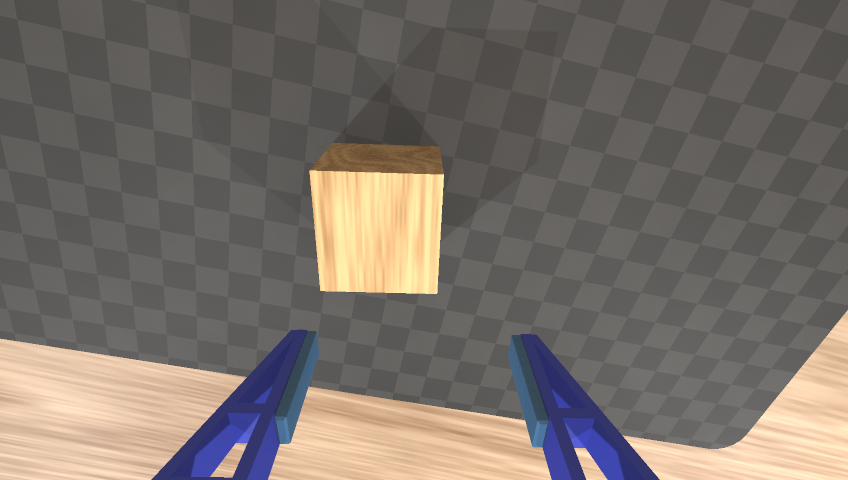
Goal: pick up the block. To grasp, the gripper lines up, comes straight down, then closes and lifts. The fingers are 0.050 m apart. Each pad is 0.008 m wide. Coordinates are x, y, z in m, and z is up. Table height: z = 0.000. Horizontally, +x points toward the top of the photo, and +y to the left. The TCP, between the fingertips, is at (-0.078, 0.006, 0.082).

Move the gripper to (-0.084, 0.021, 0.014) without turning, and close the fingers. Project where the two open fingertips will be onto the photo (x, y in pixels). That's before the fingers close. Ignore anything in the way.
(321, 246) and (441, 249)

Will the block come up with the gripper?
Yes.
